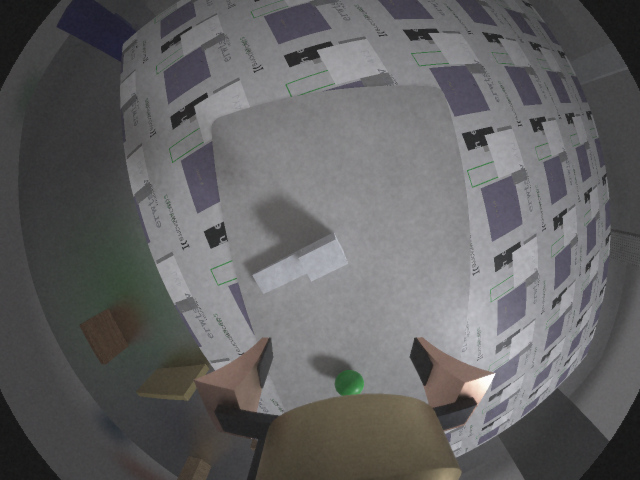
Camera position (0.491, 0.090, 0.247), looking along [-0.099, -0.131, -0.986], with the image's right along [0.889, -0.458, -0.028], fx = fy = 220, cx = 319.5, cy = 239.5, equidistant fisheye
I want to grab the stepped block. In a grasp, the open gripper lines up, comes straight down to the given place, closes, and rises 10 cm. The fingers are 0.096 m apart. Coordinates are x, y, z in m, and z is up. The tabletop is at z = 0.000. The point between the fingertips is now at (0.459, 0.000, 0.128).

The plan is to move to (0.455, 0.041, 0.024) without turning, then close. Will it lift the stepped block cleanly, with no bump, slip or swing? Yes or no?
Yes

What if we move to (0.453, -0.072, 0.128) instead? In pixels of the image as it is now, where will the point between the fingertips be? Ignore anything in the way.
(372, 407)

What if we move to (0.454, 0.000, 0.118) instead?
(337, 345)

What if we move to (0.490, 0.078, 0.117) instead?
(333, 222)

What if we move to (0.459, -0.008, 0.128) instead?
(349, 359)

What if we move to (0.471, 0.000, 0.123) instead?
(359, 340)

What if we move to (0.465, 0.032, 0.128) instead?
(331, 310)

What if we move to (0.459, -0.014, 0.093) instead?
(348, 337)
